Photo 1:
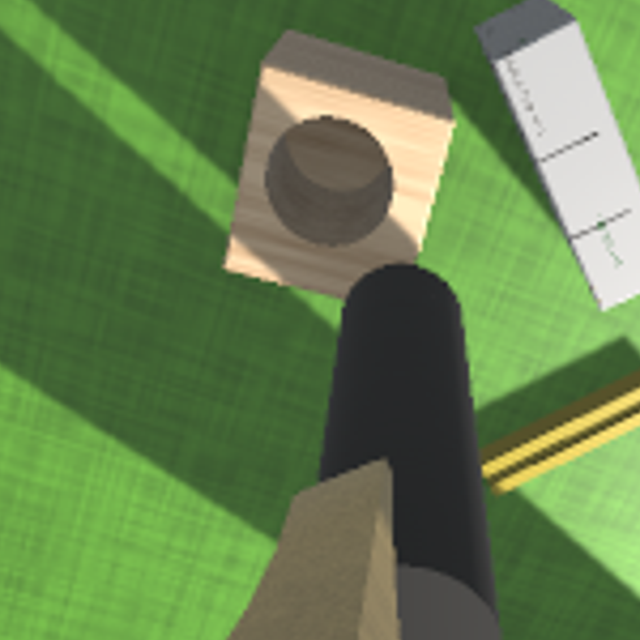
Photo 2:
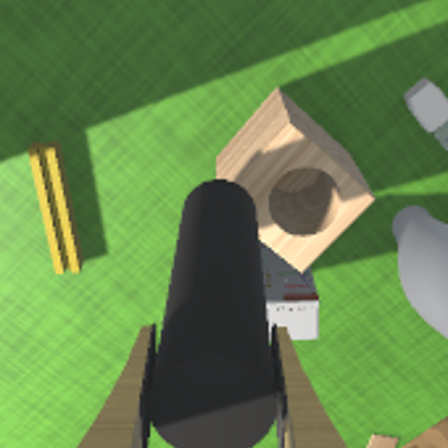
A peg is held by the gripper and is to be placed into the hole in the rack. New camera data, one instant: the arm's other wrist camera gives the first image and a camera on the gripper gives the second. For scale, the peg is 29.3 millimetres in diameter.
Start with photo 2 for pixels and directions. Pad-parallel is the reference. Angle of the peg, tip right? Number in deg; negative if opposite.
1

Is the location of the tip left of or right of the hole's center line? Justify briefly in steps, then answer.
Tip at (219, 215), hole at (304, 202)
Gap along the axis ≈ 9.0 mm
Pushed straight in, it lands at (219, 207)
Its miss has a component of 85.0 px left
Scale that way ≈ 2.46 px/mm
Offset = 85.0 / 2.46 = 34.6 mm
So: left

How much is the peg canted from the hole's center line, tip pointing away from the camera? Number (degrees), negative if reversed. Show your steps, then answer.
If it were straight, the peg would be seen about 21° from end-on
It's seen about 20° from end-on
Its rear end leans 21 - 20 = 1° toward the camera, so its tip points away from the camera
So: 1
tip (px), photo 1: (402, 322)
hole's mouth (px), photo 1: (329, 183)
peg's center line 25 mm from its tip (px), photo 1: (401, 364)
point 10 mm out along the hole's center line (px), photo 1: (327, 193)
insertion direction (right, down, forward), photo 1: [-0.06, -0.50, 0.86]
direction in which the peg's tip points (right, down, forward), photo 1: [-0.05, -0.52, 0.85]
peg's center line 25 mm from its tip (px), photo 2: (218, 239)
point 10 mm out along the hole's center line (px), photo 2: (307, 211)
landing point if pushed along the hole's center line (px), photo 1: (402, 309)
